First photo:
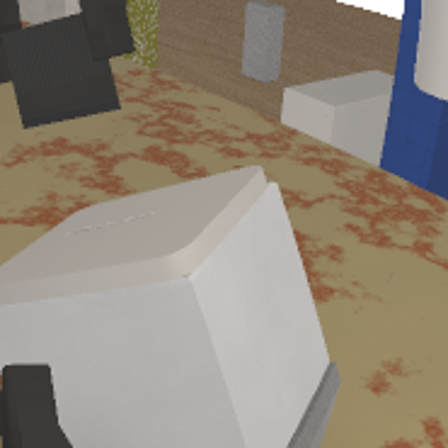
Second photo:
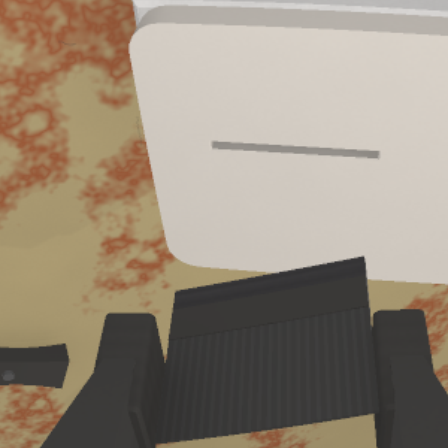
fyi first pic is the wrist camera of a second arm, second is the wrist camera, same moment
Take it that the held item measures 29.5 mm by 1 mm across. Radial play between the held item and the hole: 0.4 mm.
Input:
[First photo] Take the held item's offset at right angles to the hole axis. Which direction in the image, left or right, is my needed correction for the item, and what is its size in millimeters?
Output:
Left, 1 mm
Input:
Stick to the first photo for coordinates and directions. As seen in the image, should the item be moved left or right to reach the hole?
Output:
Left
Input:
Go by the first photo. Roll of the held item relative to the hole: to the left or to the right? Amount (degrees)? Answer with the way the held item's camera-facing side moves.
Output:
Right, 13 degrees
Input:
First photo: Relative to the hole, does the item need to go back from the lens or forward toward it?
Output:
Forward toward the lens, 2 mm.
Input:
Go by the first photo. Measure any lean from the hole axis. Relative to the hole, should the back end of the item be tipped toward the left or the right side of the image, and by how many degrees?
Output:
Toward the left side, 9 degrees
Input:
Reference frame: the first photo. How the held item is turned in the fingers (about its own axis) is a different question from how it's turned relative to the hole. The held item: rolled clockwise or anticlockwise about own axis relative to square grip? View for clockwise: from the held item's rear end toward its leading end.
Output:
Anticlockwise
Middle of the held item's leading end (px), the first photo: (71, 119)
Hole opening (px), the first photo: (108, 224)
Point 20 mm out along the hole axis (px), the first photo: (82, 158)
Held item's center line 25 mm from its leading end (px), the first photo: (49, 31)
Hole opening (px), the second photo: (293, 150)
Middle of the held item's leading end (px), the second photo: (268, 276)
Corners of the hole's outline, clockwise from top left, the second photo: (210, 142), (378, 152), (377, 159), (211, 149)
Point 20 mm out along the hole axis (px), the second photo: (278, 232)
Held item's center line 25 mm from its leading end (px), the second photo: (264, 412)
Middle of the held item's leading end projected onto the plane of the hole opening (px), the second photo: (293, 142)
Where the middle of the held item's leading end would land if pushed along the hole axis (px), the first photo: (112, 221)
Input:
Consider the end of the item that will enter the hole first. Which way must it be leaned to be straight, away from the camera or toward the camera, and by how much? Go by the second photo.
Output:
Toward the camera, 7°
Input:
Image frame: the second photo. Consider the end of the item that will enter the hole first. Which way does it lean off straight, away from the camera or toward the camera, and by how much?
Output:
Away from the camera, 7°
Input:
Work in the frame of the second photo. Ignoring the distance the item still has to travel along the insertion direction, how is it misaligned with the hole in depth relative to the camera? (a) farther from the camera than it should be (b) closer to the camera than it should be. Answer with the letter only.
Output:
b
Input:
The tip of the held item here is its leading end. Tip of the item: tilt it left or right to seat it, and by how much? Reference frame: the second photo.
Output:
Right by 6°
